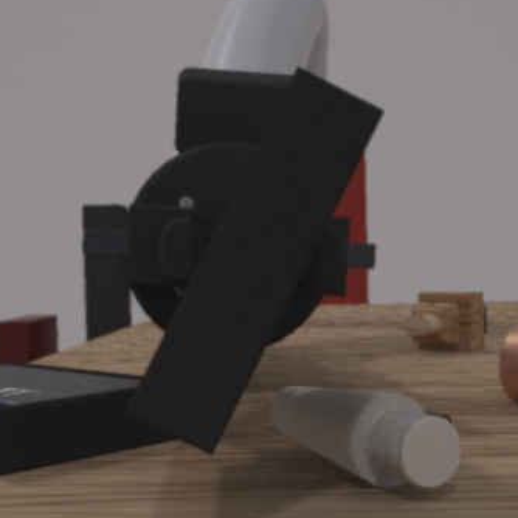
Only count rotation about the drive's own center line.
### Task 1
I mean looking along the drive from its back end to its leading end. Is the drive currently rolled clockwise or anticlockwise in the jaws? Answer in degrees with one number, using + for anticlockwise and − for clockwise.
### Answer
24

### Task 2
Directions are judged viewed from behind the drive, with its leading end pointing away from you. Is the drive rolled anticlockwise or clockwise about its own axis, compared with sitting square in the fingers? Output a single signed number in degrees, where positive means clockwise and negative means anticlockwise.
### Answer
-24

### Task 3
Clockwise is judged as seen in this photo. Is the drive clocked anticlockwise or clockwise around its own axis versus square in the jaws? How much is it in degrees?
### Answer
clockwise, 24°
